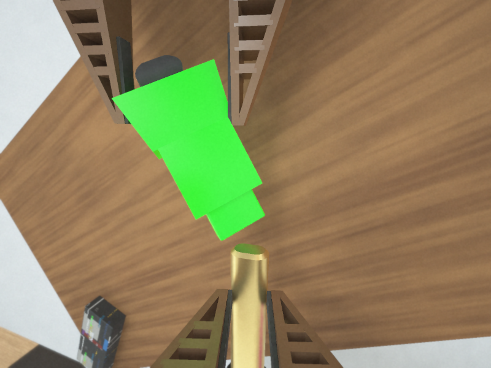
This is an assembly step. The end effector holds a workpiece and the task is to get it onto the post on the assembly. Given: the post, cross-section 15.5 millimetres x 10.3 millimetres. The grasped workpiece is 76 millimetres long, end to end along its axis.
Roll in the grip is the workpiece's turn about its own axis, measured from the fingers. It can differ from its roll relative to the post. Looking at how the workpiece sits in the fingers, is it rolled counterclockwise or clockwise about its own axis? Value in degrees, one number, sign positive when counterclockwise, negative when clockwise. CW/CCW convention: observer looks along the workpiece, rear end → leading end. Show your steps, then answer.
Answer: Across its leading end, its midline runs from (219, 238) to (260, 214)
Square in the fingers, that would run from (219, 235) to (261, 215)
So it's rolled about 23° counterclockwise
Final answer: 23
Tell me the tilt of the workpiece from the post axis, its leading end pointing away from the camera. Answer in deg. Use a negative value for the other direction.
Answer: -11
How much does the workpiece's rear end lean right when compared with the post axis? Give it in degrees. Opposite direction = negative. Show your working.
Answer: Leading end at (240, 226)
50 mm back along its center line: (184, 119)
If it were straight, that would be at (241, 100)
The difference has a component of 61.0 px left
At about 2.55 px/mm, that's 61.0 / 2.55 = 23.9 mm
Its rear end leans asin(23.9 / 50) = 29° that way, so its leading end points right
Final answer: -29
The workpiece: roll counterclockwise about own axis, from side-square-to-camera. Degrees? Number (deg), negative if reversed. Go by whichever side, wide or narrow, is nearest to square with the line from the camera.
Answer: 7
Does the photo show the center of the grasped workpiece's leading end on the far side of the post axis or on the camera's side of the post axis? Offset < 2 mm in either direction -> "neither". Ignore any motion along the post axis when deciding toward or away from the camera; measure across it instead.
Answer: far side
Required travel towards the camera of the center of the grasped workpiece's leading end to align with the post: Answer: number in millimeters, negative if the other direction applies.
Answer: 6.9
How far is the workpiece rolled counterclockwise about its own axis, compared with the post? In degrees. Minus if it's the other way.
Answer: 31
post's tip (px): (249, 248)
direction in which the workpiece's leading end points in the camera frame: [0.46, 0.88, 0.05]
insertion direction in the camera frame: [-0.01, 0.97, 0.24]
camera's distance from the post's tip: 9.7 cm
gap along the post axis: 6.7 mm
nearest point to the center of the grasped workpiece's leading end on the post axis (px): (250, 233)
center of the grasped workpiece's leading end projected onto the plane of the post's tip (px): (240, 240)
